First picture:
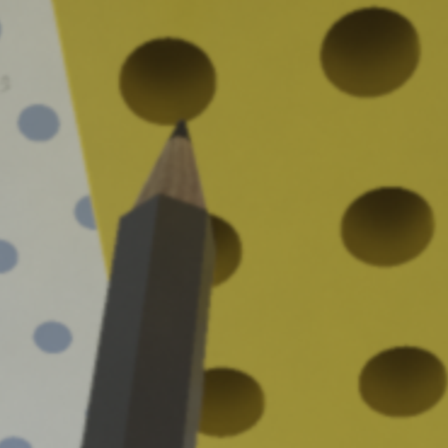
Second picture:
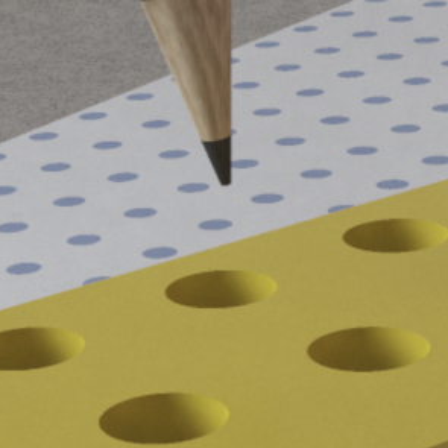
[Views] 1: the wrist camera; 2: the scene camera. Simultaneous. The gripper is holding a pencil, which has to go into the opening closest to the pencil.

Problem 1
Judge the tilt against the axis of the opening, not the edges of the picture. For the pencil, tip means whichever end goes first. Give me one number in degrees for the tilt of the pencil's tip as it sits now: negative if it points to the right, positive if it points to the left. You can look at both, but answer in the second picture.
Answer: -8°

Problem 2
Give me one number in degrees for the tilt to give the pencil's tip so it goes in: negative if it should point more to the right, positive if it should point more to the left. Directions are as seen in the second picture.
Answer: +8°

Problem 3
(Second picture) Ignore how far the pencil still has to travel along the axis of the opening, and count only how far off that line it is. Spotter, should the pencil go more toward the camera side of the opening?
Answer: No

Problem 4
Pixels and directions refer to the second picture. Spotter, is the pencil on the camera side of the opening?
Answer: Yes

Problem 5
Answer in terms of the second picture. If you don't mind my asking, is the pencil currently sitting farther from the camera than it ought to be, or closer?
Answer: closer

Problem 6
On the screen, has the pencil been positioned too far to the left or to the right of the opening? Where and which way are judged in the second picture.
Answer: It has been positioned too far to the right.
